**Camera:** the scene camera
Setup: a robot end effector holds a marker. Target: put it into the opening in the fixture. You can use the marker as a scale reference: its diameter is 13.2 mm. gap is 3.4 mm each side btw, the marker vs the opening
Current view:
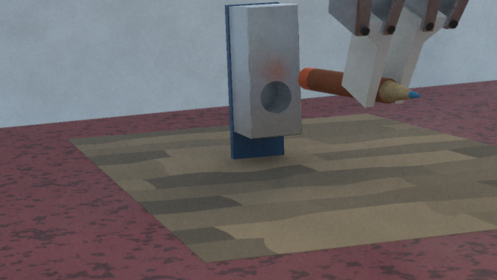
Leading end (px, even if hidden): (306, 78)
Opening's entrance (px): (276, 97)
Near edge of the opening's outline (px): (261, 93)
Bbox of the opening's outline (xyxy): [260, 81, 291, 113]
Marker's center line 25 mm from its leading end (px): (330, 82)
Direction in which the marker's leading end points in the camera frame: [-0.38, -0.11, 0.92]
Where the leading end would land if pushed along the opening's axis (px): (291, 75)
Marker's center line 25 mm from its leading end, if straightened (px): (323, 81)
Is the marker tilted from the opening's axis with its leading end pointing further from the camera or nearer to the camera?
Nearer
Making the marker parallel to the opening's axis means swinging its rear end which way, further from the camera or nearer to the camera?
Nearer
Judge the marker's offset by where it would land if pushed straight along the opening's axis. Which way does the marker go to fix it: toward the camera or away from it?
Toward the camera, 6.0 mm.
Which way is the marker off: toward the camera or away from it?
Away from the camera, 6.0 mm.
